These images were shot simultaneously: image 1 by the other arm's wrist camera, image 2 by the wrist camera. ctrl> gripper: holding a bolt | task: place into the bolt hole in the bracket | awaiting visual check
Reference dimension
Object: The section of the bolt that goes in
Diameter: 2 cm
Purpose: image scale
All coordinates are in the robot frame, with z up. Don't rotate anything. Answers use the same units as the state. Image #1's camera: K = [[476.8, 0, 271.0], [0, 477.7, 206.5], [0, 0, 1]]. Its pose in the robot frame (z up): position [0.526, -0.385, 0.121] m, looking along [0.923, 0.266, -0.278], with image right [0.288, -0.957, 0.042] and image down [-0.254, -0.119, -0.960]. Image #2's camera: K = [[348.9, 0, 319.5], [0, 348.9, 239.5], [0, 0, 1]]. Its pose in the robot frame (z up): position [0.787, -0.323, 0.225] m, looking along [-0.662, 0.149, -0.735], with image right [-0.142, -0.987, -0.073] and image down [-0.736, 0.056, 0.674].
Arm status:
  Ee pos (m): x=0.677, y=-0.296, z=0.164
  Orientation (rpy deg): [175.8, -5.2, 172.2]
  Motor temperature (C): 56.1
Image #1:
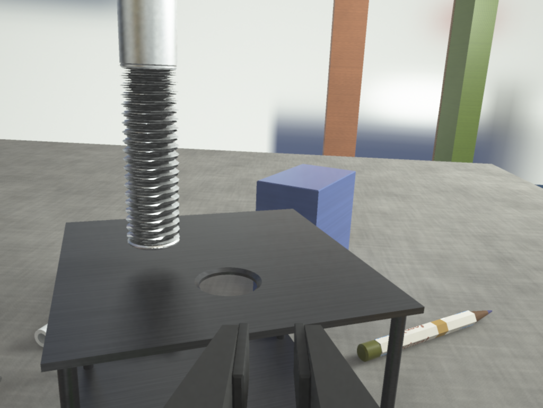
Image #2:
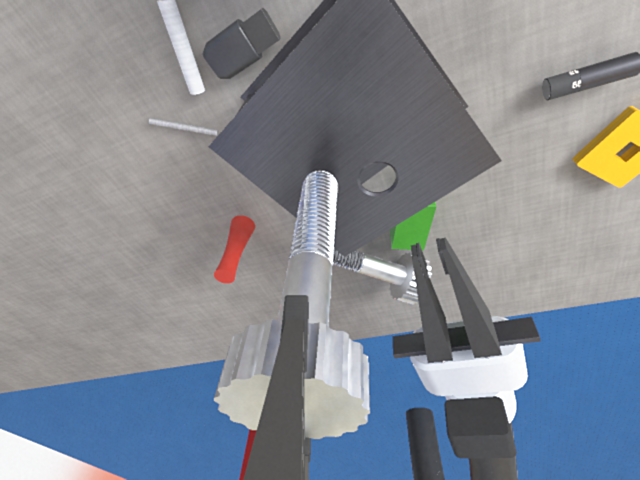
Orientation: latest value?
[175.8, -5.2, 172.2]
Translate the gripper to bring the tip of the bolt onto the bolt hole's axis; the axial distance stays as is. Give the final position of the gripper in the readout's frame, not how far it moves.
x=0.672, y=-0.329, z=0.164
